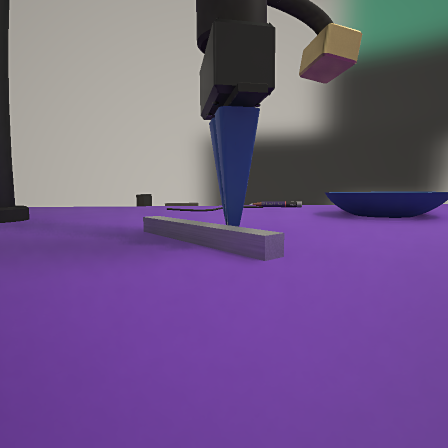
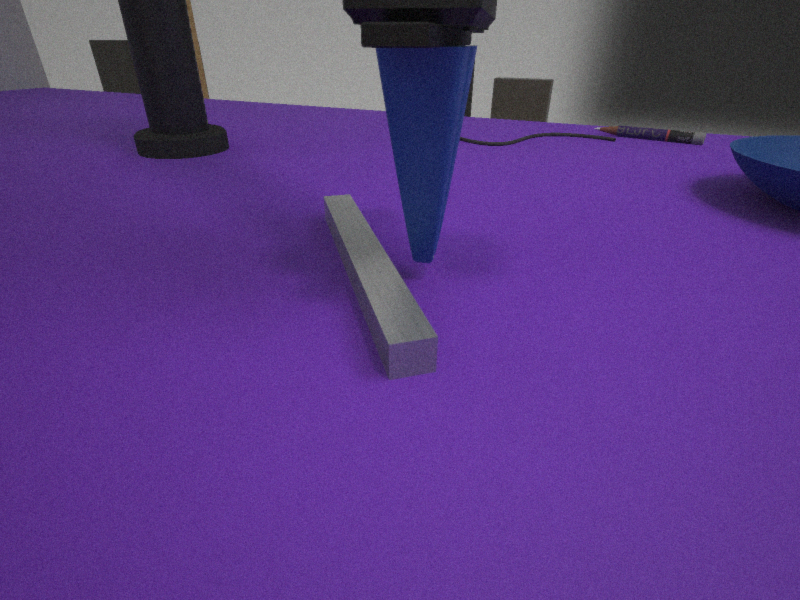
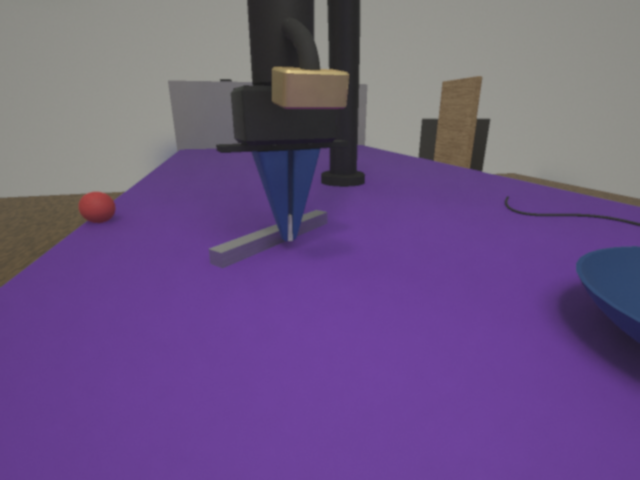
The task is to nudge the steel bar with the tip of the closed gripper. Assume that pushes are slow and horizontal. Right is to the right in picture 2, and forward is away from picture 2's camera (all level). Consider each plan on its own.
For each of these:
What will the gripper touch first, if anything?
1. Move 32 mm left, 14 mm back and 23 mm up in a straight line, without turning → Nothing
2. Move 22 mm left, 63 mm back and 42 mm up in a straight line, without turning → Nothing
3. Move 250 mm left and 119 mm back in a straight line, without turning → The steel bar
